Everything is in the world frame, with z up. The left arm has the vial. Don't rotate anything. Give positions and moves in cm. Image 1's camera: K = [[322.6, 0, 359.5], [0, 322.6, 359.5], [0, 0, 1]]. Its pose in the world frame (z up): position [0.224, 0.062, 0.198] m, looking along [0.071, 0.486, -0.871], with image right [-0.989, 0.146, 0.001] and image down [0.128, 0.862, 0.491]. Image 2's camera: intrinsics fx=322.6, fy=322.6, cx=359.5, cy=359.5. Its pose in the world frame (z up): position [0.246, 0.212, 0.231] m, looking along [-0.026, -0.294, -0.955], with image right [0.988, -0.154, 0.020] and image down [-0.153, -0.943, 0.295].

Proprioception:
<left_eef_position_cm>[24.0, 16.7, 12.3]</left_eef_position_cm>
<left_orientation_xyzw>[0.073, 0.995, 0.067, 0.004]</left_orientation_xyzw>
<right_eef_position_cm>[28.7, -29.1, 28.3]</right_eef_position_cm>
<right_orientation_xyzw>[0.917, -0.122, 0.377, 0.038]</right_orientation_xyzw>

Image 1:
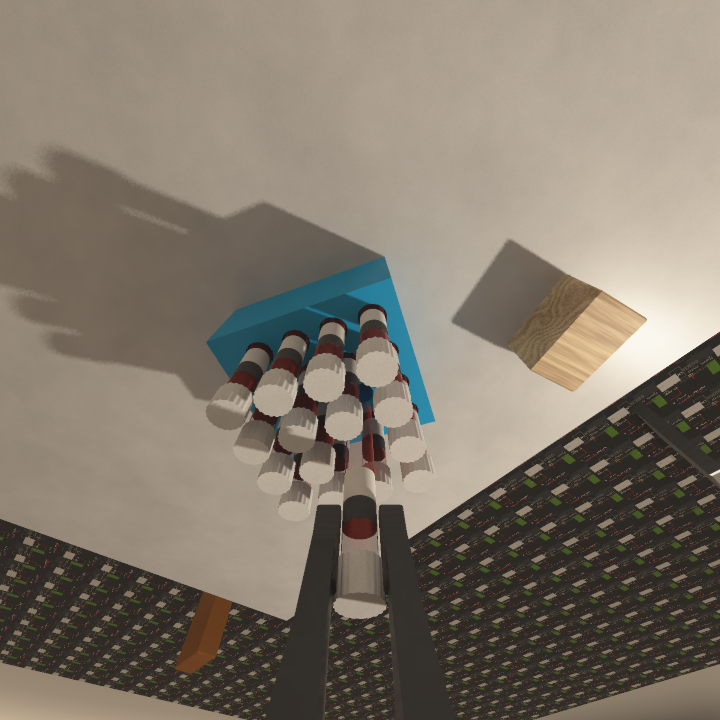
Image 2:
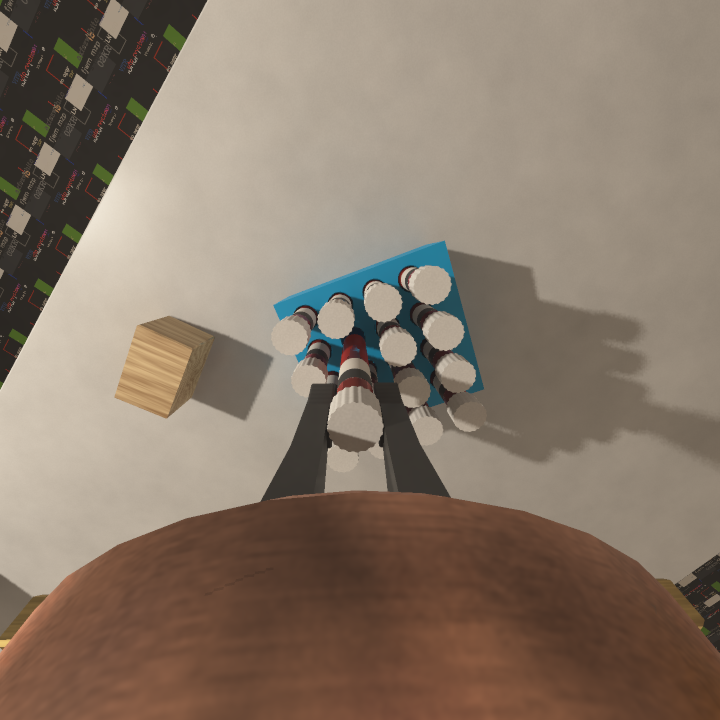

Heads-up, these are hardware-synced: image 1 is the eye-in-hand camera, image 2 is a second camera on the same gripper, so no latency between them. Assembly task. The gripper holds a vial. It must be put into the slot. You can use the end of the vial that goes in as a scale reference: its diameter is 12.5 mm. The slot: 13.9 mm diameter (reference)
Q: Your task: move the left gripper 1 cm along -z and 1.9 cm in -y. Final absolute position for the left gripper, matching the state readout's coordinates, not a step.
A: [24.0, 14.8, 11.3]
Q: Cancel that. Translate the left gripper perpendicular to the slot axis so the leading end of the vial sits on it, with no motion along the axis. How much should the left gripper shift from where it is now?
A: [-0.1, 0.0, 0.0]
